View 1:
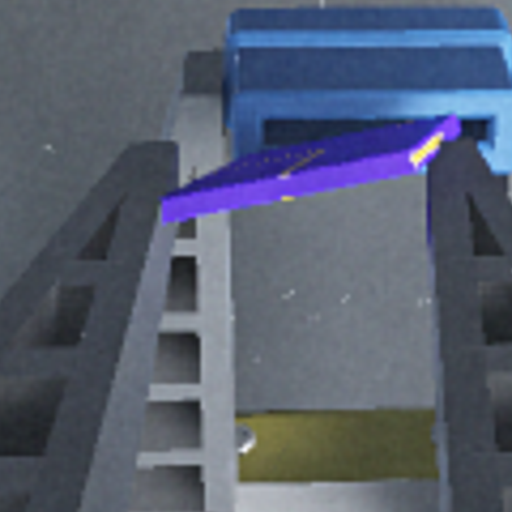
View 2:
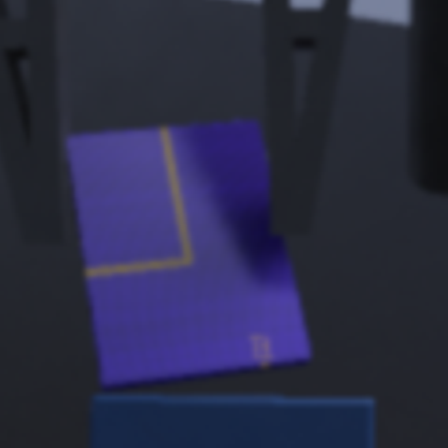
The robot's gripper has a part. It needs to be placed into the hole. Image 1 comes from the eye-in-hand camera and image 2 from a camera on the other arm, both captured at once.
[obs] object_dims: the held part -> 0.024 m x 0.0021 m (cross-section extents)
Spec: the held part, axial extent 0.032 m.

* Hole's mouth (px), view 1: [376, 134]
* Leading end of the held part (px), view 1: [350, 144]
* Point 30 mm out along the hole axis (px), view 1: [394, 271]
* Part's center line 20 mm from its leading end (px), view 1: [312, 168]
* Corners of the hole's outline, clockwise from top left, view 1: [261, 122], [490, 119], [489, 146], [261, 149]
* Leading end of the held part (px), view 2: [208, 375]
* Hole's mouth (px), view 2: [234, 397]
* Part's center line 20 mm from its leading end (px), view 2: [178, 218]
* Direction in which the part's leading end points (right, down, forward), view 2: [0.20, 0.86, -0.47]
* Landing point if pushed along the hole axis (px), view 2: [207, 397]
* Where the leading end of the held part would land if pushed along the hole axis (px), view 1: [349, 134]
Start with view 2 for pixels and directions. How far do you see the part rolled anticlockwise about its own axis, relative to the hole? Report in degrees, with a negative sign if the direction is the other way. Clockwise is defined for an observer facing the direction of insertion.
+14
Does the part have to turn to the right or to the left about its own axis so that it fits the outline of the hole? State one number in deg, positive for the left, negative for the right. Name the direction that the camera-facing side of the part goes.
+14
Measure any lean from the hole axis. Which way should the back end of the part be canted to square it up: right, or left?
It should be canted right.
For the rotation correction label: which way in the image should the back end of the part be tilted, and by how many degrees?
Right, 12°
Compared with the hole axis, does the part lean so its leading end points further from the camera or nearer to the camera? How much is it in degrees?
18° nearer
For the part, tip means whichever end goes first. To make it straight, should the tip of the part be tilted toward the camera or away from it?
The tip should be tilted 18° away from the camera.
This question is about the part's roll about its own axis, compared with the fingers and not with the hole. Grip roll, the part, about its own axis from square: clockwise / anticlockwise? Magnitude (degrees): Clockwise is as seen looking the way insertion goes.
12° anticlockwise
